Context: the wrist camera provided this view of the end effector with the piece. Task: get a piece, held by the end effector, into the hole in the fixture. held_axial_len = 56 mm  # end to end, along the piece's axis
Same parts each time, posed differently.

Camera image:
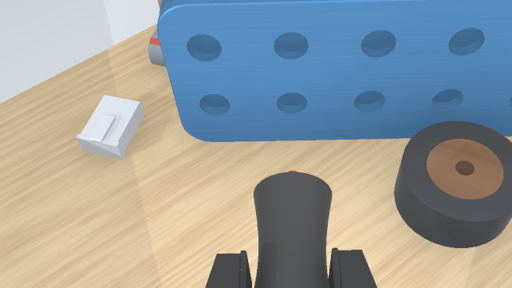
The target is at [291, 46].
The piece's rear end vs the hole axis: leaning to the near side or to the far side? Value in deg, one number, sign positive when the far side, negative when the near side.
-1
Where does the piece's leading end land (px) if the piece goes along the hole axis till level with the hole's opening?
[290, 37]
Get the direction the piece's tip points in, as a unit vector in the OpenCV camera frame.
[0.02, -0.83, 0.55]

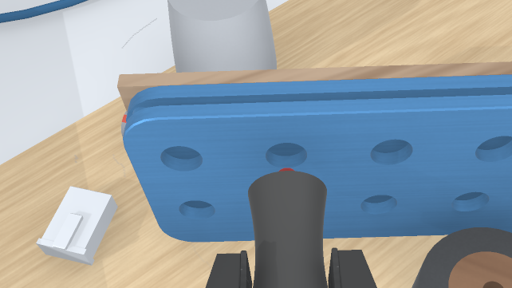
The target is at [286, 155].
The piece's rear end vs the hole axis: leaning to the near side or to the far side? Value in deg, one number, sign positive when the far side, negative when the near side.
0
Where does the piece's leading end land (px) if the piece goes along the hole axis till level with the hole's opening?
[286, 155]
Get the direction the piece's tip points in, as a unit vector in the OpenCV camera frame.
[-0.02, -0.86, 0.52]

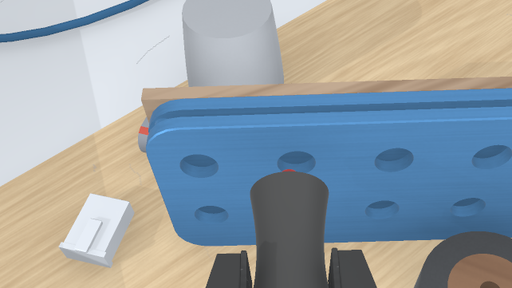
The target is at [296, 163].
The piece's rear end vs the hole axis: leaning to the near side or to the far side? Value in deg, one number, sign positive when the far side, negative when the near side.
0
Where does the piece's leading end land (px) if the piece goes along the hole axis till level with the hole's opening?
[287, 142]
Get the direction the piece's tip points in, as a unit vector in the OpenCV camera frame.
[-0.01, -0.84, 0.54]

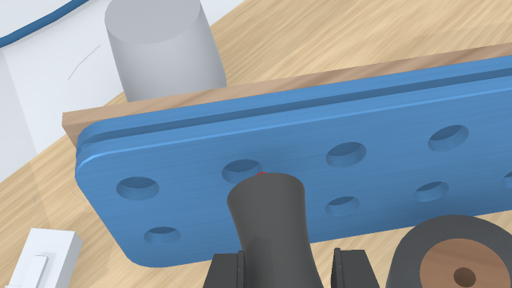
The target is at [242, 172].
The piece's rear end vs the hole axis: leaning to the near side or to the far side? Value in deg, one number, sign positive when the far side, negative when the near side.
-2
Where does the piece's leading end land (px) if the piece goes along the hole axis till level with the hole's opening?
[260, 168]
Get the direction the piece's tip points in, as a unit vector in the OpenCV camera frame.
[-0.18, -0.82, 0.54]

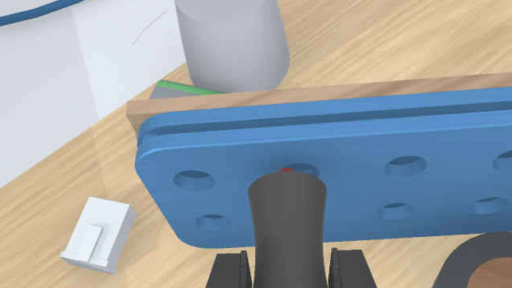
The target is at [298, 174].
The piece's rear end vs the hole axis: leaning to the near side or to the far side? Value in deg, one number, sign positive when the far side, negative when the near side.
-5
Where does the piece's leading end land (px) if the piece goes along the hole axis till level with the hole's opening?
[286, 171]
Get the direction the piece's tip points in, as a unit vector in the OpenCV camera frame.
[-0.02, -0.86, 0.52]
